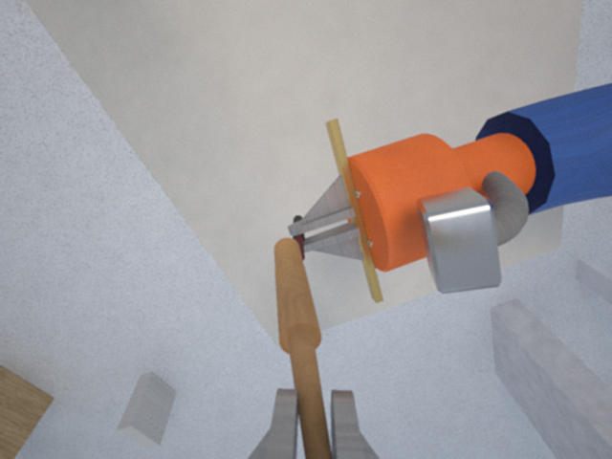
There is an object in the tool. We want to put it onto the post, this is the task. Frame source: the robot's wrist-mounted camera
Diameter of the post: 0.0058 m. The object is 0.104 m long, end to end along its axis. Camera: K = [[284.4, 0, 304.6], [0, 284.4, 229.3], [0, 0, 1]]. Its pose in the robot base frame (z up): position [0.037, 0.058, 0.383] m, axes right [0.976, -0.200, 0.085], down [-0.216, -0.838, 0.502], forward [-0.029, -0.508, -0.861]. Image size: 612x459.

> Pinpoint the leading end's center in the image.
(286,248)
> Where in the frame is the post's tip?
(299,257)
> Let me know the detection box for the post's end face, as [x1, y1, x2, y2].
[294, 252, 304, 262]
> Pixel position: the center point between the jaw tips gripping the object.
(314,396)
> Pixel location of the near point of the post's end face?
(299,252)
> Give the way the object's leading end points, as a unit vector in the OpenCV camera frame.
[-0.13, -0.41, 0.90]
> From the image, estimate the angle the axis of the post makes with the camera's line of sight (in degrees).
21
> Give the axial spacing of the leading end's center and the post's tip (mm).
1.2
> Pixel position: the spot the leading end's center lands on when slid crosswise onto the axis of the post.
(299,258)
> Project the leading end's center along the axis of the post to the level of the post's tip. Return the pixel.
(286,248)
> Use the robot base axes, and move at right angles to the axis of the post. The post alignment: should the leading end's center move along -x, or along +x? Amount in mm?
5.4 mm +x
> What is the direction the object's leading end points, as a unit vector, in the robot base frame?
[-0.07, -0.09, -0.99]
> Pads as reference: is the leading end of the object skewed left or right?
Left
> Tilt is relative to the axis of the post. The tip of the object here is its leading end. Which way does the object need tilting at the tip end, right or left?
Right
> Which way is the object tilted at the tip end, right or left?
Left
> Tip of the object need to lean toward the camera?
No
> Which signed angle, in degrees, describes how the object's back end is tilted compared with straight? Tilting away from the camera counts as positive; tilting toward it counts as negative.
+8°
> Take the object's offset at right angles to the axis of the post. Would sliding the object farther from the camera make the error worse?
No
